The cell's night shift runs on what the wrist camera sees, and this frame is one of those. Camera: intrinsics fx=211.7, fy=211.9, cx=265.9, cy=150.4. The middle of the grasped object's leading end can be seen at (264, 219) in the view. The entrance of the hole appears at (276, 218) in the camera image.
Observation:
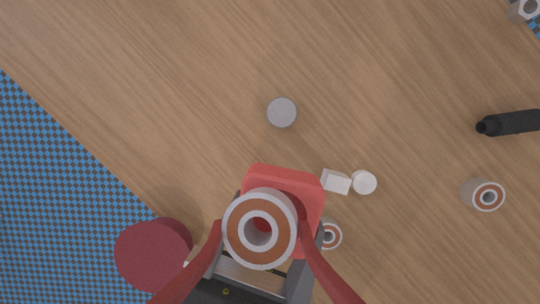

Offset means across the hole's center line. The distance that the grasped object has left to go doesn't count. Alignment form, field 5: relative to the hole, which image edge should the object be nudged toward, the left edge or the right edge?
Right edge
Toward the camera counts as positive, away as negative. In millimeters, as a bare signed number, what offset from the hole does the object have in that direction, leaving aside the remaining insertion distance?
3.9
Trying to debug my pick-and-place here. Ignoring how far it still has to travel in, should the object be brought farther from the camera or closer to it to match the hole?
Farther
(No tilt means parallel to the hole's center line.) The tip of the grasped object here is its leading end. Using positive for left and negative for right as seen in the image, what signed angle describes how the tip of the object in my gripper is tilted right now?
-7°
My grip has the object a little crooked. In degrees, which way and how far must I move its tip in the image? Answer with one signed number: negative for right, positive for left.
7°
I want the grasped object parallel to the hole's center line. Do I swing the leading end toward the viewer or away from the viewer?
toward
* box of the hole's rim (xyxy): [246, 189, 307, 245]
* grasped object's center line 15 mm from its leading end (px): (260, 227)
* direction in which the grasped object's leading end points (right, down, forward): [0.18, 0.03, 0.98]
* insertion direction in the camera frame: [0.07, -0.21, 0.97]
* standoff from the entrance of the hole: 10.7 mm
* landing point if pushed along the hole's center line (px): (266, 211)
